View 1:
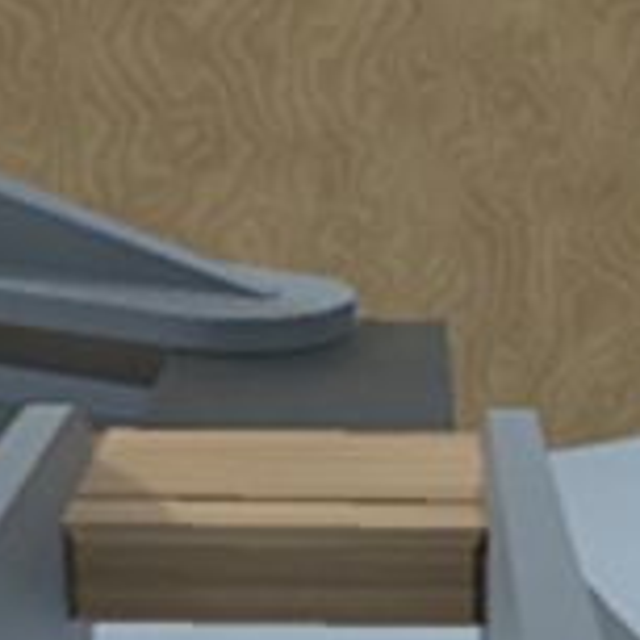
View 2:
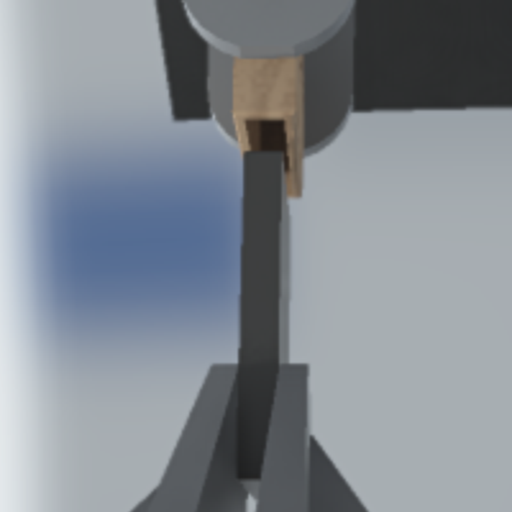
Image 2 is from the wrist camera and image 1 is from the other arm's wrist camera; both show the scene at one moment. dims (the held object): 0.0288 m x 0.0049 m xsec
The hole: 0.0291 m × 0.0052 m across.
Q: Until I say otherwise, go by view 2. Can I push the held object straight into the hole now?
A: Yes. It's lined up and straight, so push it straight in.
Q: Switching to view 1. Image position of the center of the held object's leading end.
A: (294, 457)
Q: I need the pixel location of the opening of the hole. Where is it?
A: (293, 474)
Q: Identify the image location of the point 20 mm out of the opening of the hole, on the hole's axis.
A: (305, 410)
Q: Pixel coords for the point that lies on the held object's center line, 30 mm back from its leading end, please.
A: (311, 368)
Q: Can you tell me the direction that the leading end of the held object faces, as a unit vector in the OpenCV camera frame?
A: [-0.02, 0.32, -0.95]
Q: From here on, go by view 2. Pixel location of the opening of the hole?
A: (270, 160)
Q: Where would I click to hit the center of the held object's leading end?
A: (269, 189)
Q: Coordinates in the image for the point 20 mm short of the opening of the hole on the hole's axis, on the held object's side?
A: (268, 296)
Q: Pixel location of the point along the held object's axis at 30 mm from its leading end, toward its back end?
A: (265, 400)
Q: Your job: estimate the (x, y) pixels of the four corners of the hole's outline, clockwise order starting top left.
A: (244, 119), (284, 118), (293, 196), (258, 196)
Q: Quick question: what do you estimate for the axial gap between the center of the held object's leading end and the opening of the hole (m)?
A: 0.0045 m
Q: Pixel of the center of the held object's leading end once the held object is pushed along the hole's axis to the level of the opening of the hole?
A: (269, 160)
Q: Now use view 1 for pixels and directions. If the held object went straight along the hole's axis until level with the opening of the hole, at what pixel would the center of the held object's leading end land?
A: (291, 473)
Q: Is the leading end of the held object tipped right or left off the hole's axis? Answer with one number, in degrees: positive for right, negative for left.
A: 0.1
